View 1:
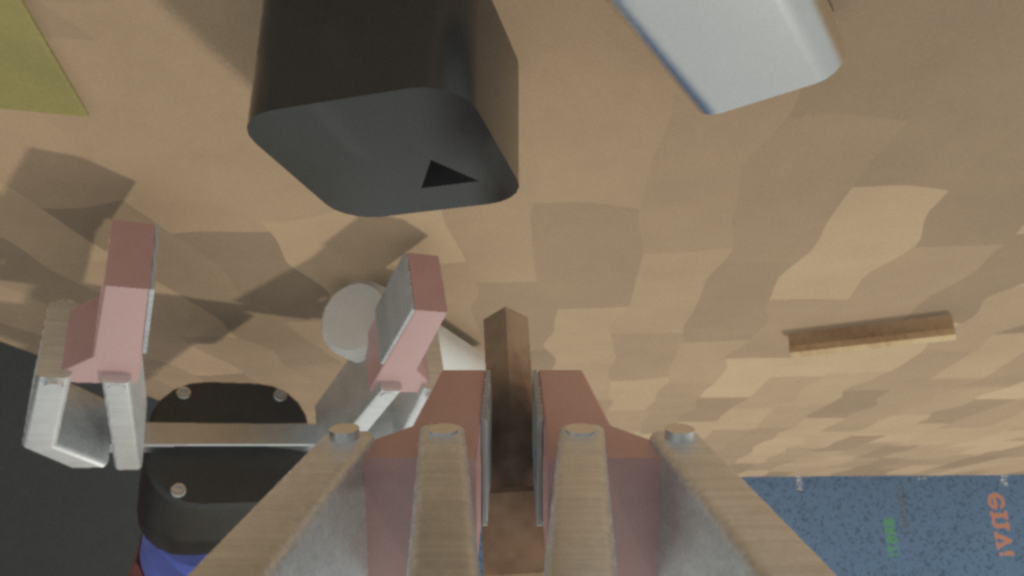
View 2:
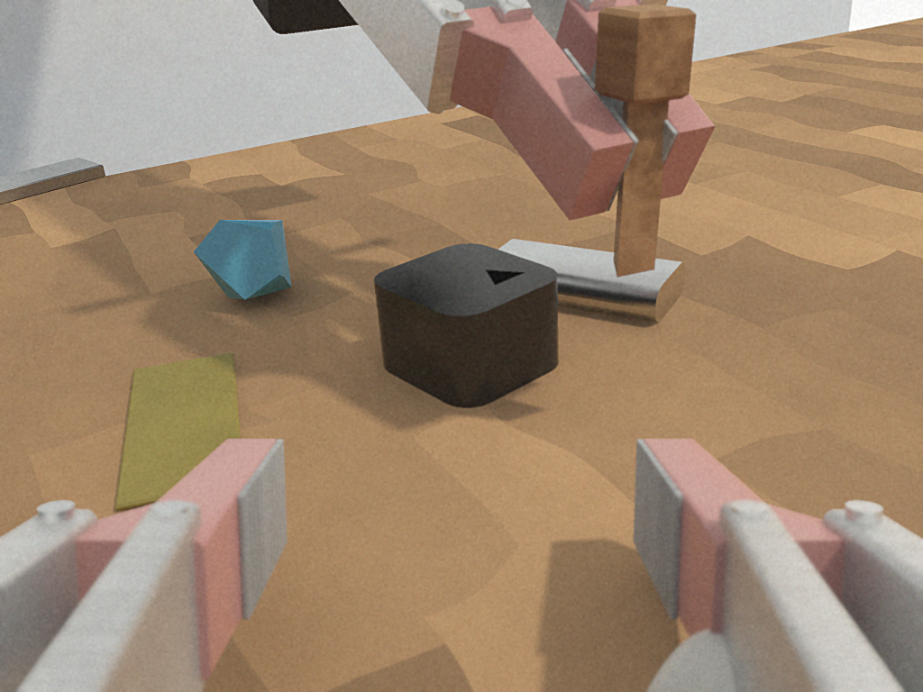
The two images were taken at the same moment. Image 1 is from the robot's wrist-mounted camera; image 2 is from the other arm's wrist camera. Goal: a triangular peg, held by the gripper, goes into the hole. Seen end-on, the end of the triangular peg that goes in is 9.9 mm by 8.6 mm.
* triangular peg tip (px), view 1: [505, 314]
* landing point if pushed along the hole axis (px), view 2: [627, 321]
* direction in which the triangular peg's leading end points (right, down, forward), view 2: [0.01, 0.90, 0.44]
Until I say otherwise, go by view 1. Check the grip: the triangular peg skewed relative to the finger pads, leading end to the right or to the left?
left
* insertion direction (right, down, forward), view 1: [0.00, -0.94, 0.33]
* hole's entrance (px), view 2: [501, 275]
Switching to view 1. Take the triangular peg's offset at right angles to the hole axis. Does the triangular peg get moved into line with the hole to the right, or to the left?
left
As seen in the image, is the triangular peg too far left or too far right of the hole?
Too far right
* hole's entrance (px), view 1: [443, 176]
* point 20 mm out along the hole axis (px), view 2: [498, 200]
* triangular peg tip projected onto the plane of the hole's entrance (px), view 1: [505, 259]
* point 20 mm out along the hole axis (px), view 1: [440, 284]
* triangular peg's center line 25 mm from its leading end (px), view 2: [636, 156]
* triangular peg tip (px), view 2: [628, 269]
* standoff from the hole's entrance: 13 mm
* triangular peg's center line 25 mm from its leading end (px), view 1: [511, 429]
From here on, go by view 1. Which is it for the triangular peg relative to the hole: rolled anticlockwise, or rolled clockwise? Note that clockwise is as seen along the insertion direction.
clockwise
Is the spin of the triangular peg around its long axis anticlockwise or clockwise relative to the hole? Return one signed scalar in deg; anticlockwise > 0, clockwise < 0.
-15
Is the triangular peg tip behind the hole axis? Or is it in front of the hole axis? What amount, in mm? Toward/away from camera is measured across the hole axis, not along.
39 mm behind
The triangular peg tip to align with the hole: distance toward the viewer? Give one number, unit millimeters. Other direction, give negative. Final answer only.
39
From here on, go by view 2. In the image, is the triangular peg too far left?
No
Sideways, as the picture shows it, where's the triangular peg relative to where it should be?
Too far right
